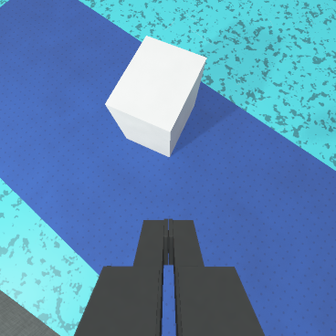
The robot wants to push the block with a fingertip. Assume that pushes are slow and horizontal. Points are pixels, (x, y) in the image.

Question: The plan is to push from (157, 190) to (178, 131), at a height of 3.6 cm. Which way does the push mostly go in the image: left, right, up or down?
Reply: up

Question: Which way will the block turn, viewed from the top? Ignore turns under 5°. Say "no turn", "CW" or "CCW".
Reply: CCW
